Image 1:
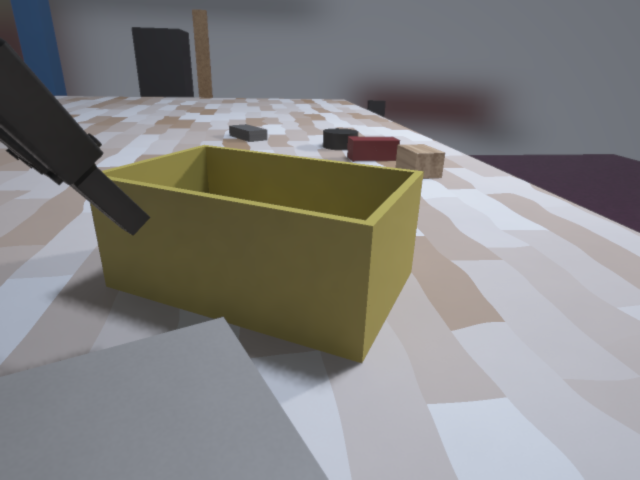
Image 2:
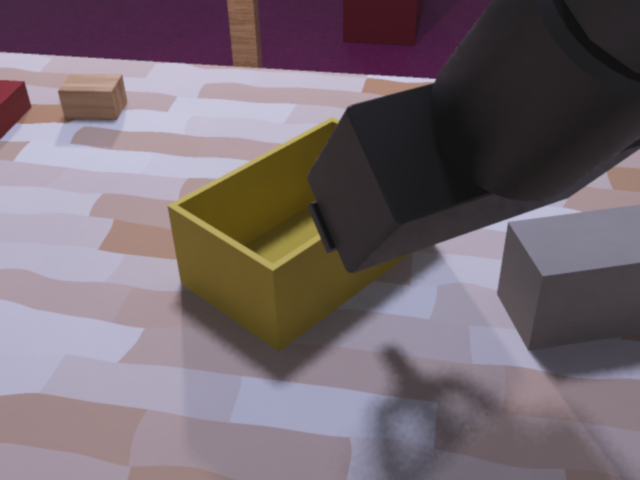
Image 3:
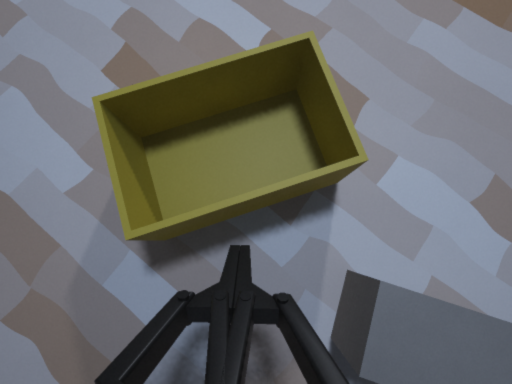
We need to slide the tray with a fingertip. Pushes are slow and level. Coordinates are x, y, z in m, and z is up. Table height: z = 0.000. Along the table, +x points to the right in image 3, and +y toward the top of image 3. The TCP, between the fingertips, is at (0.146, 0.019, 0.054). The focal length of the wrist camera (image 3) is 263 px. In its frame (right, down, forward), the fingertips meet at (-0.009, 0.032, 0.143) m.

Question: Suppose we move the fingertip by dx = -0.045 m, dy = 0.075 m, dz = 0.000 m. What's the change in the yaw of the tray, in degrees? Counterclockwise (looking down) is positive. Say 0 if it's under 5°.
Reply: -38

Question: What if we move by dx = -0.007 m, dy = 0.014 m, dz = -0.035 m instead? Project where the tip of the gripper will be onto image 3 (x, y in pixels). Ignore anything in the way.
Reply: (233, 229)

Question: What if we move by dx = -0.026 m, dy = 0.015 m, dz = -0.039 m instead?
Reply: (207, 226)
